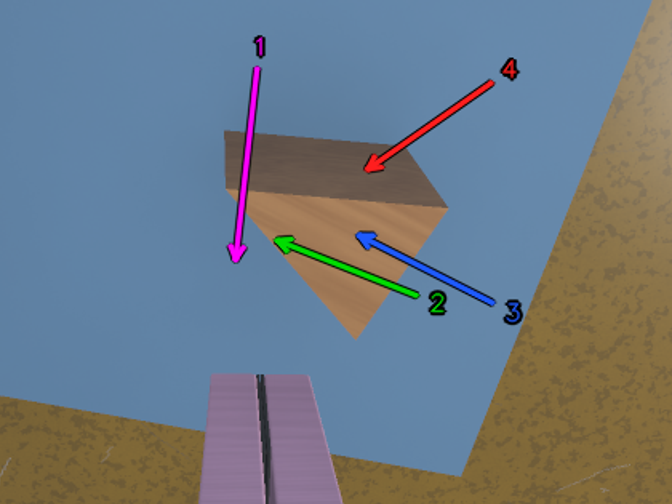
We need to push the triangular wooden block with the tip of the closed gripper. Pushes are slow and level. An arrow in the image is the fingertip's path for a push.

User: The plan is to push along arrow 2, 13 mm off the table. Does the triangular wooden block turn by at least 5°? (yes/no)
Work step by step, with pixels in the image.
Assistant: The push goes from (416, 295) to (277, 240).
In the image, it goes mostly left.
The center of mass is at (330, 210). Projected to the push's height, it's at (327, 199).
The push's line passes below the center of mass.
Pushing left, below the center of mass, turns it clockwise.
Answer: yes
